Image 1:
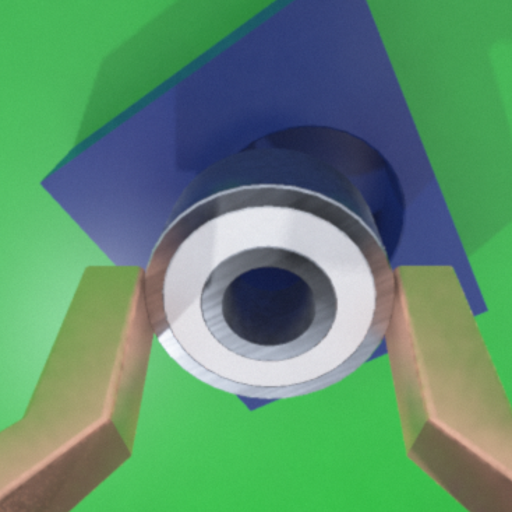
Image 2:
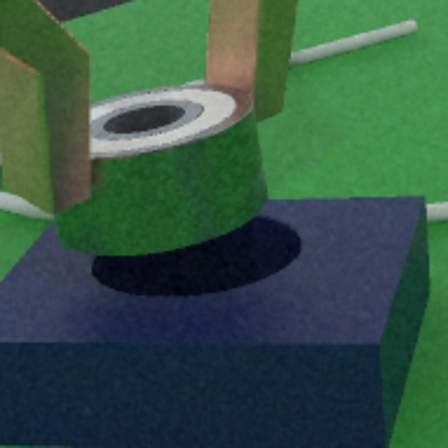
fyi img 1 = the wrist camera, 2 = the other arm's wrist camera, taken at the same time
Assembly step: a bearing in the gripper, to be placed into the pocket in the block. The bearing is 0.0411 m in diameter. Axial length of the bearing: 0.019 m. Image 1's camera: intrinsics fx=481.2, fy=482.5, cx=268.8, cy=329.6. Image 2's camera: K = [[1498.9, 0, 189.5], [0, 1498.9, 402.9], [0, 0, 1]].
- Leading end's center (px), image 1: [271, 256]
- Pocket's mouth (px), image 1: [305, 229]
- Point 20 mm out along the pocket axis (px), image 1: [312, 280]
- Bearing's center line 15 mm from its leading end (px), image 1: [269, 297]
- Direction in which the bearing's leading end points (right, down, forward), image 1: [0.02, -0.58, 0.81]
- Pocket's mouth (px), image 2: [196, 251]
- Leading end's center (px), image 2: [162, 212]
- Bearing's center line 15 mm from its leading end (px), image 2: [147, 137]
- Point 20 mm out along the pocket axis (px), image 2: [183, 155]
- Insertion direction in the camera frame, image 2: [0.12, 0.88, 0.46]
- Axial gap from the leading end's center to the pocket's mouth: 10.9 mm
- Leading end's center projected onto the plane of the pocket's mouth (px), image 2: [169, 265]
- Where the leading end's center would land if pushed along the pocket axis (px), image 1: [270, 230]
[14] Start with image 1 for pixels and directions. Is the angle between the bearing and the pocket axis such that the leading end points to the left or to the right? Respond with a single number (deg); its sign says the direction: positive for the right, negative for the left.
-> 2
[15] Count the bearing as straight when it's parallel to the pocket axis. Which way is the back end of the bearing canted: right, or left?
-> It's canted left.
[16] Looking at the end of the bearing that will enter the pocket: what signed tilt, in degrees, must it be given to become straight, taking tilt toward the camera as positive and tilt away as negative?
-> 3°
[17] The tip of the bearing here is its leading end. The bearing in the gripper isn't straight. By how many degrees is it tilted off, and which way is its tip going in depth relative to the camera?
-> 3°, tip away from the camera
